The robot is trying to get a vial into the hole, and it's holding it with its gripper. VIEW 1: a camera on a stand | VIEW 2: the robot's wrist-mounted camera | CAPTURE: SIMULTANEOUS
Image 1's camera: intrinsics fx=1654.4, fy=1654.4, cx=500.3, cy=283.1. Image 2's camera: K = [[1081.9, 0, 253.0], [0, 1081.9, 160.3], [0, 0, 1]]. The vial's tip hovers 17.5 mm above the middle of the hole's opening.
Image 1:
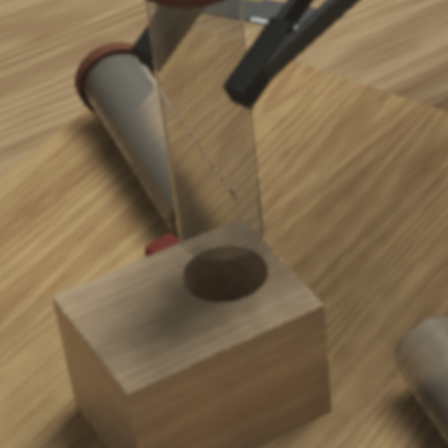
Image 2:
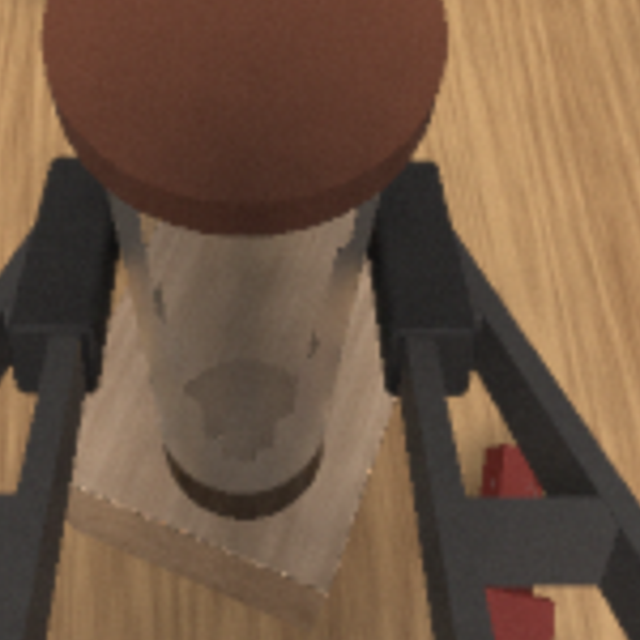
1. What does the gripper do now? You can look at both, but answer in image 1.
It's lined up and straight, so slide it straight in.
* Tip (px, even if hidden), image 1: (221, 235)
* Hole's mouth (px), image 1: (225, 273)
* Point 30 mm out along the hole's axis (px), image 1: (217, 207)
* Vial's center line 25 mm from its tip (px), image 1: (215, 178)
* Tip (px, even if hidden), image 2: (242, 409)
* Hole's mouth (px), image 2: (244, 437)
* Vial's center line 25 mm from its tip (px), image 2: (242, 359)
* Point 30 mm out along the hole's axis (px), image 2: (245, 385)
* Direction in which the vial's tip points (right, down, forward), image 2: [-0.01, 0.50, 0.87]
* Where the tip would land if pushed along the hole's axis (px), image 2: (242, 437)
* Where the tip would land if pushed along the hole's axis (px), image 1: (226, 273)
